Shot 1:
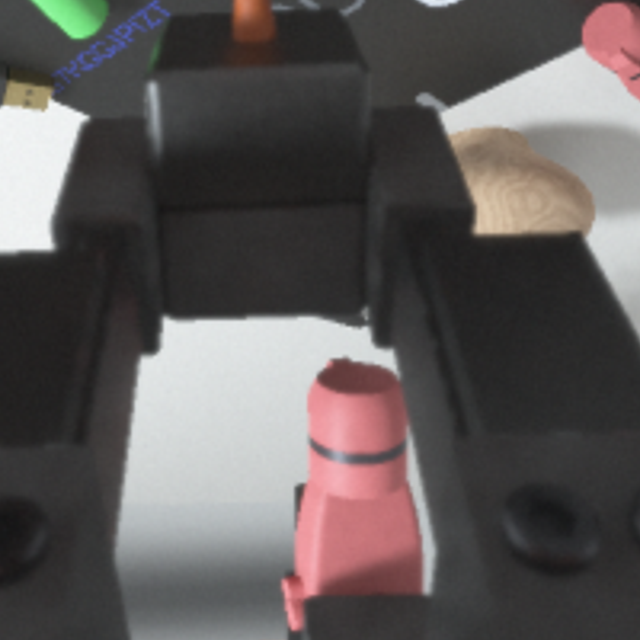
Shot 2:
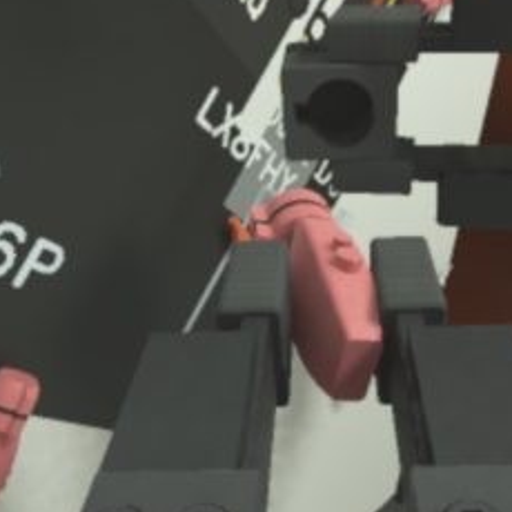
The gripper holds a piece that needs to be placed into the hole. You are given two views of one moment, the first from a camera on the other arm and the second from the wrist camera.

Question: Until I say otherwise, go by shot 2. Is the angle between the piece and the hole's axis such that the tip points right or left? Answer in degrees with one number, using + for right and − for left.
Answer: -12
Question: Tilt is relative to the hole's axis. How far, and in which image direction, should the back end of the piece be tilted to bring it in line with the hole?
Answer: 12° to the left
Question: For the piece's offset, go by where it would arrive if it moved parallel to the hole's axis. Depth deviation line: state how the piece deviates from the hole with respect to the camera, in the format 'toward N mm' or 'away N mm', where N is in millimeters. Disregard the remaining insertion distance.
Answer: away 14.8 mm
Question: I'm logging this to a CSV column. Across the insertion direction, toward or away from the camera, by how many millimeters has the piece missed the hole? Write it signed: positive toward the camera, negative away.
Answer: -14.8
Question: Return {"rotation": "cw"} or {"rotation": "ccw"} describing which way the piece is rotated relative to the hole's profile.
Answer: {"rotation": "cw"}
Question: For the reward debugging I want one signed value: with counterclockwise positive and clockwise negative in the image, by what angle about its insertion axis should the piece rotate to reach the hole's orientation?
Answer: 15°
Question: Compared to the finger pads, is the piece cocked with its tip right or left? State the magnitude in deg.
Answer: Left, 12 degrees
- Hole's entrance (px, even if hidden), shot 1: (262, 261)
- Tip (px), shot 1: (356, 378)
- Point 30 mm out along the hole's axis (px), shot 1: (269, 437)
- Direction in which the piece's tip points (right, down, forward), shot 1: [-0.04, -0.98, -0.21]
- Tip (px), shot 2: (293, 215)
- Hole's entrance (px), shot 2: (340, 114)
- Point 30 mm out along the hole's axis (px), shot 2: (344, 157)
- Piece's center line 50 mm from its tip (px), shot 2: (346, 347)
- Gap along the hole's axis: 28.2 mm
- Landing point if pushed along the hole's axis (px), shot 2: (297, 169)
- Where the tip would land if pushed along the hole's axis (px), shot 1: (358, 219)
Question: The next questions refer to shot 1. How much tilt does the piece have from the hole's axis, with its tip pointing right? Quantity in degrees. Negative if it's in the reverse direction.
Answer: -1
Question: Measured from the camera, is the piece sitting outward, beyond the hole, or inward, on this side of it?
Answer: Outward
